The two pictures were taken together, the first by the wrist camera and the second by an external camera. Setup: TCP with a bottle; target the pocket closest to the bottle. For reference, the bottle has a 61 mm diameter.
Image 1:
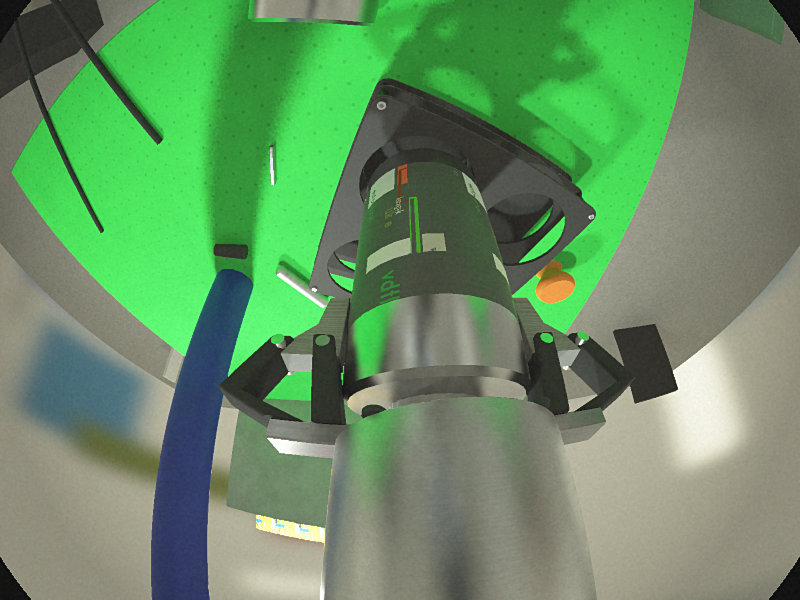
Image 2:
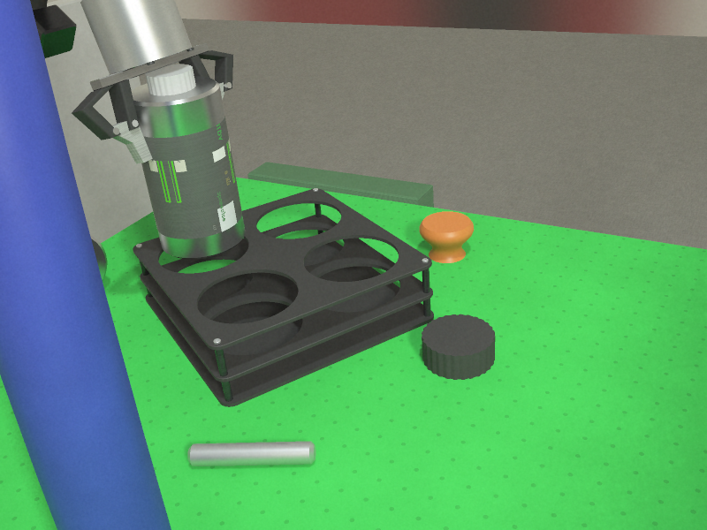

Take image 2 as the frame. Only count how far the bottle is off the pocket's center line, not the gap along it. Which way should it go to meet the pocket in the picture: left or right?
Left
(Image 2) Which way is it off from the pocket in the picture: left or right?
Right
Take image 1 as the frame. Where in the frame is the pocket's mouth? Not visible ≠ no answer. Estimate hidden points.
[417, 188]
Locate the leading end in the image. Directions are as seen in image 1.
[422, 195]
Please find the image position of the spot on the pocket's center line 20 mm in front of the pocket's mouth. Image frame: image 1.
[419, 209]
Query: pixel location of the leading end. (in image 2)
[204, 239]
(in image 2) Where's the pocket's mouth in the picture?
[203, 250]
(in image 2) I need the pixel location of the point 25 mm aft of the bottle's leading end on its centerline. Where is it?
[197, 209]
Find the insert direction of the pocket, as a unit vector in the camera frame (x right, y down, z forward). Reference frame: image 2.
[0.08, 0.87, 0.49]
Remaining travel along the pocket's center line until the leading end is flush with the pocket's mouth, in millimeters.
7.5 mm
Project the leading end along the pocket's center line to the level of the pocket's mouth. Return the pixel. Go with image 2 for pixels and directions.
[205, 248]
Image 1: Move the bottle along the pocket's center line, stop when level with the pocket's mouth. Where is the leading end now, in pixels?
[421, 188]
